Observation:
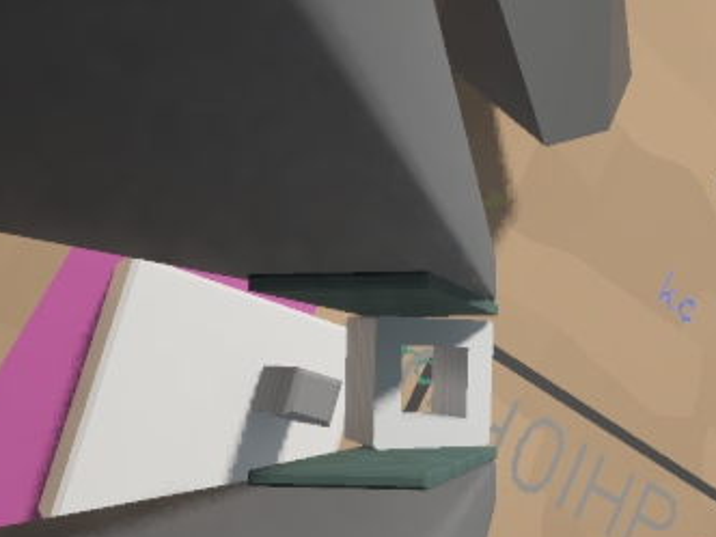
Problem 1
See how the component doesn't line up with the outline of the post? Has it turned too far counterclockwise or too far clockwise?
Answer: counterclockwise
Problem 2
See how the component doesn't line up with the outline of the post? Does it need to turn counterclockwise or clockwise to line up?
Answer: clockwise
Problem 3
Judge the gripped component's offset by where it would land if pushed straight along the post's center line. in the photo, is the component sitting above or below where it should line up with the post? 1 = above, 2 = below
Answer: 1
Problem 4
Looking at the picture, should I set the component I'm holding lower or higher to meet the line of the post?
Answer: lower
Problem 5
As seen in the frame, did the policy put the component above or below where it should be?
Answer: Above
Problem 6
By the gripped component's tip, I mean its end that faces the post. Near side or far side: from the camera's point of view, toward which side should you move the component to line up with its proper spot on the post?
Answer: Near side
